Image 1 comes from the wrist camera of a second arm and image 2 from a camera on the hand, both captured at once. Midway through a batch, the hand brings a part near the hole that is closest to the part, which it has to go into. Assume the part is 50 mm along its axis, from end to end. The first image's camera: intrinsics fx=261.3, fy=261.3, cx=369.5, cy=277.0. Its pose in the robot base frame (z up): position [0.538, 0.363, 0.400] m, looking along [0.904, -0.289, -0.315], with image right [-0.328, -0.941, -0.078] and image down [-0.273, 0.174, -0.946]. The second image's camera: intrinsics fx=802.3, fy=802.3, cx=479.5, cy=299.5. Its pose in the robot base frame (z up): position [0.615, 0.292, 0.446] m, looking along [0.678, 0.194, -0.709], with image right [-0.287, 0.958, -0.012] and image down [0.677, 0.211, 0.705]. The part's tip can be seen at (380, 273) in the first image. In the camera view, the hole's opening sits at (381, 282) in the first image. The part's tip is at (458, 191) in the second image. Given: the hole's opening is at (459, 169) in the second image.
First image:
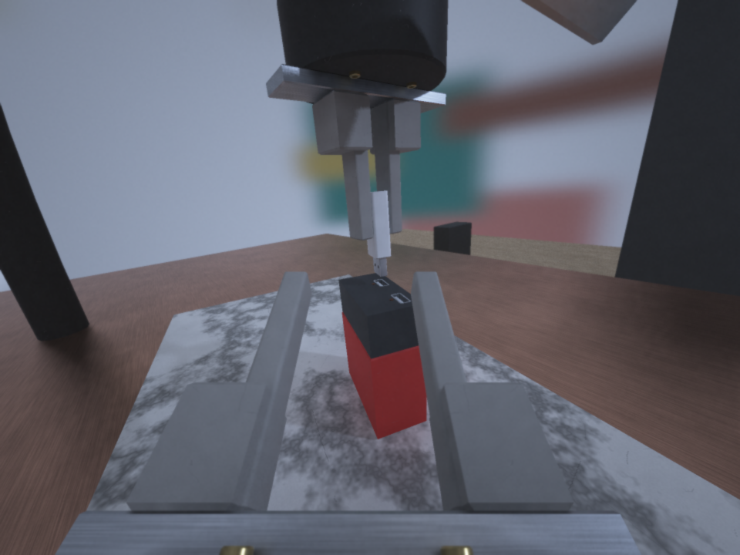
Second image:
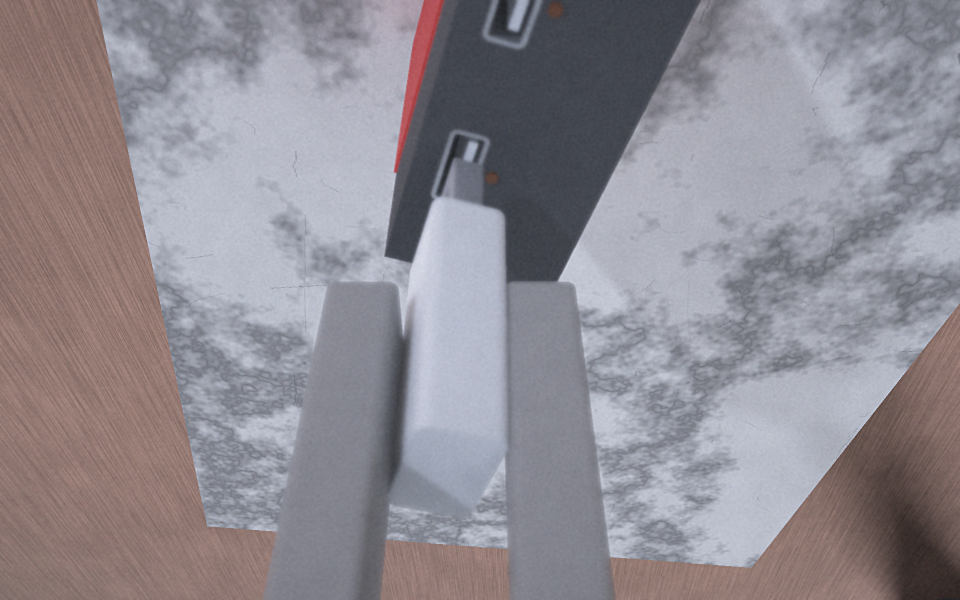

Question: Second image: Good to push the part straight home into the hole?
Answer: Yes. It's lined up and straight, so slide it straight in.
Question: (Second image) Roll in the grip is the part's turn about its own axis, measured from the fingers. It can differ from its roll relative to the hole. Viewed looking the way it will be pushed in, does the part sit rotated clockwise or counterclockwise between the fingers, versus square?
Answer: clockwise
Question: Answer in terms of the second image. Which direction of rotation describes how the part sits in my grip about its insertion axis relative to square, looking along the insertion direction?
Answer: Clockwise
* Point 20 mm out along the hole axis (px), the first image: (378, 252)
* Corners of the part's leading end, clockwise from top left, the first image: (374, 272), (380, 270), (387, 275), (380, 277)
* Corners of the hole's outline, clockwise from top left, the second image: (455, 132), (486, 140), (463, 202), (434, 195)
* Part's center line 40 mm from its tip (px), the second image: (448, 403)
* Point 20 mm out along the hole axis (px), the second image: (455, 254)
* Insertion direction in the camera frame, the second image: [0.01, -0.71, 0.71]
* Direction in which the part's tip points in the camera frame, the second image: [0.01, -0.71, 0.71]
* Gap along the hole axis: 6.0 mm
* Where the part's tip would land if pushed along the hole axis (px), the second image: (459, 168)
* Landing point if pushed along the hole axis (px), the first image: (381, 282)
